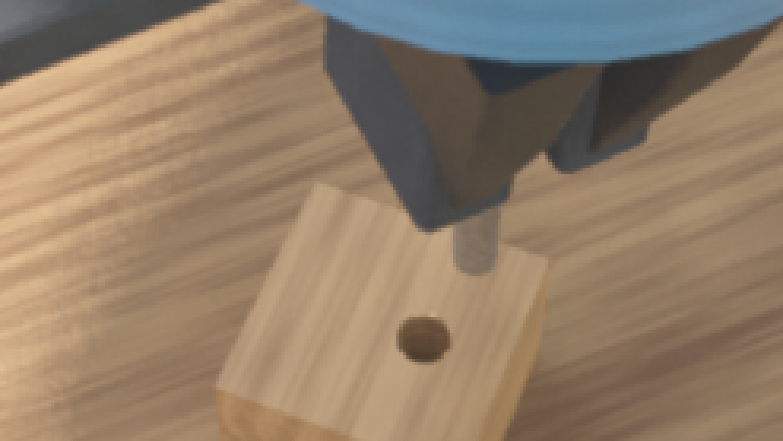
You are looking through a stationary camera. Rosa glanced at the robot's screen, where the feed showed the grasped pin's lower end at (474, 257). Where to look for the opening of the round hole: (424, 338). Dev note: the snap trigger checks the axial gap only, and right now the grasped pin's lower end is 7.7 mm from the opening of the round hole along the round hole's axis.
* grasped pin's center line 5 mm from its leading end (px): (476, 229)
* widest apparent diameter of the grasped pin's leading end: 44 px
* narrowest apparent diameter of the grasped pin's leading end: 37 px
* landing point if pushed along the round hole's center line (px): (472, 297)

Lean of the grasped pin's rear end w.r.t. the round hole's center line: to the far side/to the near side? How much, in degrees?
0°

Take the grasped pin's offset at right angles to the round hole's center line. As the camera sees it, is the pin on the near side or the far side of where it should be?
the far side
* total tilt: 0°
